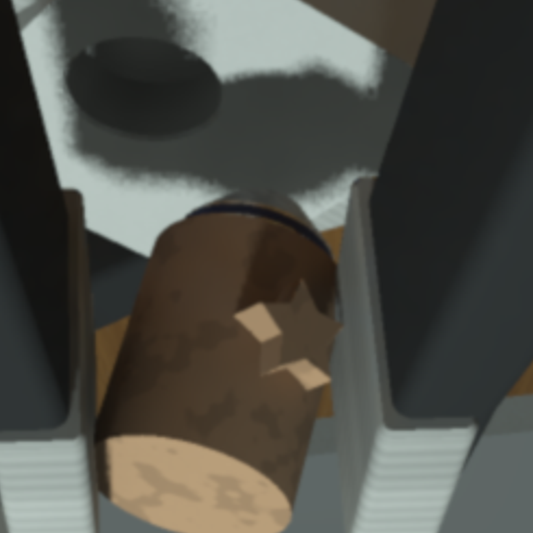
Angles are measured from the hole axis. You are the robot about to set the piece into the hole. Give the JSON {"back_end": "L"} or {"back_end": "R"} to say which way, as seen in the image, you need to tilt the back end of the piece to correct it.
{"back_end": "R"}

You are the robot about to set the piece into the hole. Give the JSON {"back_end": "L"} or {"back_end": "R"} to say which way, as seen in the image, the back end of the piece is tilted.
{"back_end": "L"}

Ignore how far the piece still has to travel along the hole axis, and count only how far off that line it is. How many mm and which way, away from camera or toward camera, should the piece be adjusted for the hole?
2 mm toward the camera.

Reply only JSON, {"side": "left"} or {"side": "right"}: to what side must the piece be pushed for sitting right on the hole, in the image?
{"side": "left"}
